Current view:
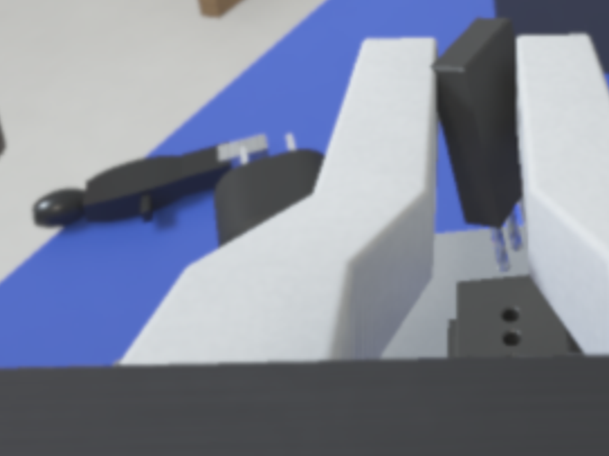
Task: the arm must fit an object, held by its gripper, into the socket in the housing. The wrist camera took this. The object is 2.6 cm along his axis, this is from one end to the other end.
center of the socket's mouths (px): (512, 337)
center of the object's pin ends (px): (517, 247)
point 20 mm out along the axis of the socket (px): (493, 187)
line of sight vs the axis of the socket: 46.1°
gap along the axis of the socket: 9.4 mm
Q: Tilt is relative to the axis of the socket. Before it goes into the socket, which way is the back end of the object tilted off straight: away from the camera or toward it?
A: The back end is tilted 3.4° away from the camera.
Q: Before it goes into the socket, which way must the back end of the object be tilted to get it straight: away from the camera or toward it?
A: The back end must be tilted 3.4° toward the camera.
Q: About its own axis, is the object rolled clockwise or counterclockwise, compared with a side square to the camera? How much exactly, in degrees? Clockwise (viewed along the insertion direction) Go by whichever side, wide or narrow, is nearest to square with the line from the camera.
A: clockwise, 33.0°
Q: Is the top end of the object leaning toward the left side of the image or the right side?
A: Left side
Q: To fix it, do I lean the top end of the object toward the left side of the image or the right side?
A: Right side
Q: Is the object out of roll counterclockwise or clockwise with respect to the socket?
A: clockwise
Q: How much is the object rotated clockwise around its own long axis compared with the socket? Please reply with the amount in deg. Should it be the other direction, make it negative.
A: +26.8
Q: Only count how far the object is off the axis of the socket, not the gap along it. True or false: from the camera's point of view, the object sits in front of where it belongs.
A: False
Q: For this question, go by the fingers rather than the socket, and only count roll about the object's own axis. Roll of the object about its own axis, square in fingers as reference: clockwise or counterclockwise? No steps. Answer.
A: clockwise
